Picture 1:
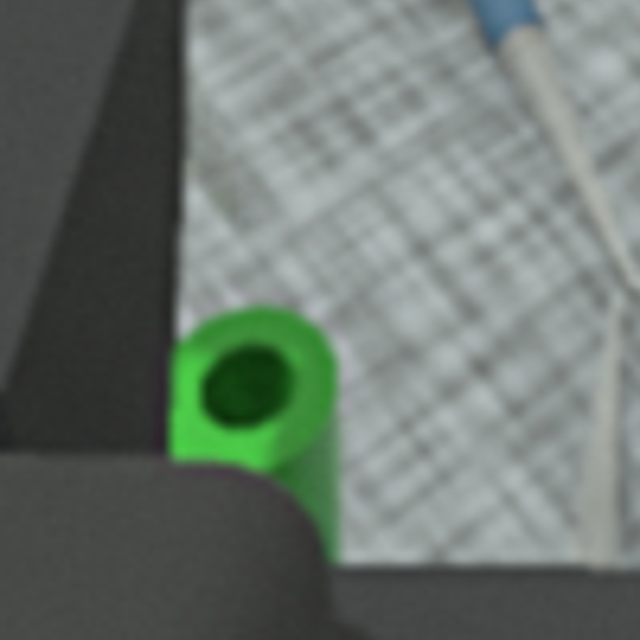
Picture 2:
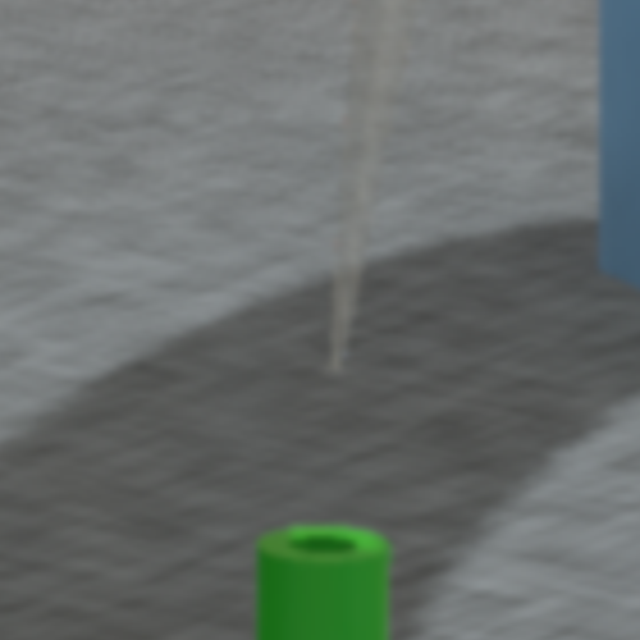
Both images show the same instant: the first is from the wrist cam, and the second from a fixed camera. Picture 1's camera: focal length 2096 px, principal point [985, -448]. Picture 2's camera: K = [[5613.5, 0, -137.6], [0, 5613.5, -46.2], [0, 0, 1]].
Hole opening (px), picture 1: [247, 387]
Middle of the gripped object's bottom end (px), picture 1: [239, 222]
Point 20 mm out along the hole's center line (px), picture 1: [237, 236]
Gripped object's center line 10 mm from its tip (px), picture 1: [203, 157]
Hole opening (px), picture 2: [323, 544]
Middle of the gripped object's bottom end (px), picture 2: [334, 370]
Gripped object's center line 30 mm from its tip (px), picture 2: [377, 65]
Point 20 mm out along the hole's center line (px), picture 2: [325, 345]
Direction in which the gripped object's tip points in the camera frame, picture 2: [-0.14, 0.99, -0.01]
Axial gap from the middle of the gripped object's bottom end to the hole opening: 18.0 mm
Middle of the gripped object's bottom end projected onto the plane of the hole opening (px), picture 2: [332, 550]
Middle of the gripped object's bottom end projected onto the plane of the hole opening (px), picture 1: [248, 356]
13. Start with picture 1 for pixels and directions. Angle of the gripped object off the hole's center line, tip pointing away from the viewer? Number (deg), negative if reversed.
+6
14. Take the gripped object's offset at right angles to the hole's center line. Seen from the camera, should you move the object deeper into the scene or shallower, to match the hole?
Shallower
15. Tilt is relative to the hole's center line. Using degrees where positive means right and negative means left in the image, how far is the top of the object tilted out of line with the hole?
-11°
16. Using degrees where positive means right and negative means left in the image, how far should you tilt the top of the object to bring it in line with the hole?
11°
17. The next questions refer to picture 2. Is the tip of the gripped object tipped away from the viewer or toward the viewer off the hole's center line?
Toward
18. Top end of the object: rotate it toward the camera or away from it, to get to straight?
Toward
